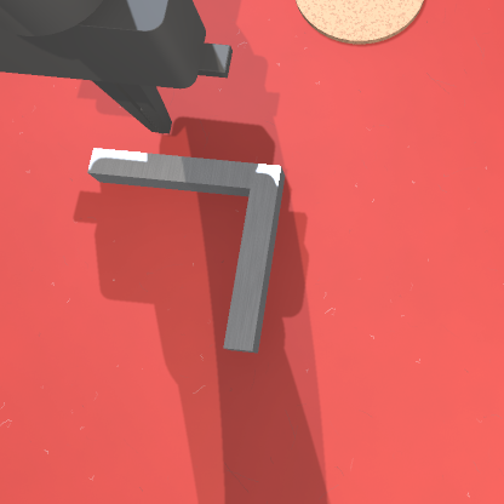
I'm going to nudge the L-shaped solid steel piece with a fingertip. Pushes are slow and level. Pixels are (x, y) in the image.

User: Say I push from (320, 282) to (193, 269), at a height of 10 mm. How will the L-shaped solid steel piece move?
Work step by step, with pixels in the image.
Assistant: In the image, it goes mostly left.
The center of mass is at (217, 216).
The push's line passes below the center of mass.
Pushing left, below the center of mass, turns it clockwise.
Answer: It slides, and turns clockwise by about 30° (seen from above).
